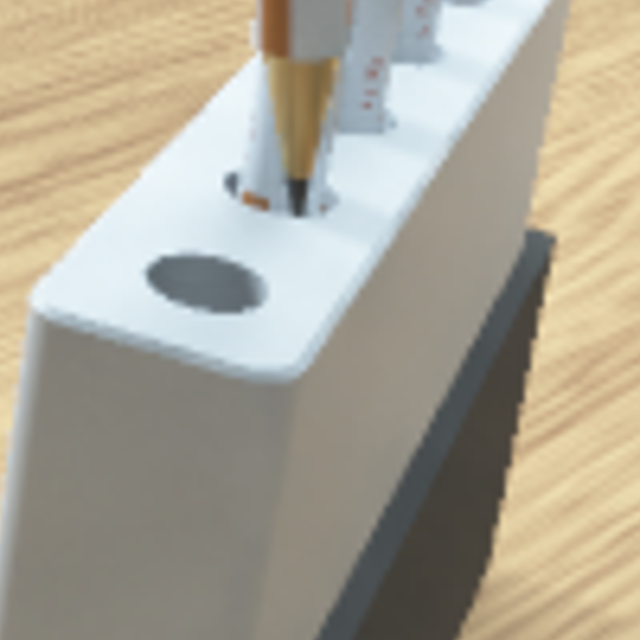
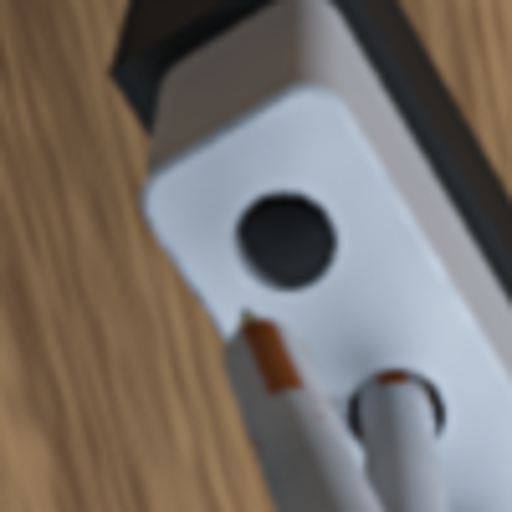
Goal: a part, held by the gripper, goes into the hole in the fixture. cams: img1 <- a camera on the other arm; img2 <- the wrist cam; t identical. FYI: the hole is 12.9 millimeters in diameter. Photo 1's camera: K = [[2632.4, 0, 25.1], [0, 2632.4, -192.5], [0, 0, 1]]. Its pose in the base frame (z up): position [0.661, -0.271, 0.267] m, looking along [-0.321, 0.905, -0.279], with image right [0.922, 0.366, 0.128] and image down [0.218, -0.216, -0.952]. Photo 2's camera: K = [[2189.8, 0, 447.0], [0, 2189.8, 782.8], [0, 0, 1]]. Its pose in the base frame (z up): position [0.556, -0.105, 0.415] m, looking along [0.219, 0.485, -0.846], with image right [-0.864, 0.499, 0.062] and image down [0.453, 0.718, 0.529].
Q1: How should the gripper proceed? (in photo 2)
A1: Swing the part's tail end 8.1° to the left and 3.0° further from the camera, pivoting on its leading end. Move the part 4.8 mm to the right and 6.2 mm nearer to the camera. Then guide it straight in.
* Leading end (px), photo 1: [297, 215]
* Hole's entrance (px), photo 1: [207, 282]
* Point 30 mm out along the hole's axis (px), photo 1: [252, 9]
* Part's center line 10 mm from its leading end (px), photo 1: [299, 120]
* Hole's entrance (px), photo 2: [285, 242]
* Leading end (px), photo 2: [244, 312]
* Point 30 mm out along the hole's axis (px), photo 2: [285, 327]
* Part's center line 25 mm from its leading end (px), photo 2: [272, 379]
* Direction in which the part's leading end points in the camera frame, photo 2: [-0.21, -0.48, 0.85]
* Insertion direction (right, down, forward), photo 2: [-0.06, -0.53, 0.85]
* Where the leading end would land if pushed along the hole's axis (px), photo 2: [245, 288]
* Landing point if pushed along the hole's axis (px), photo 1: [283, 293]
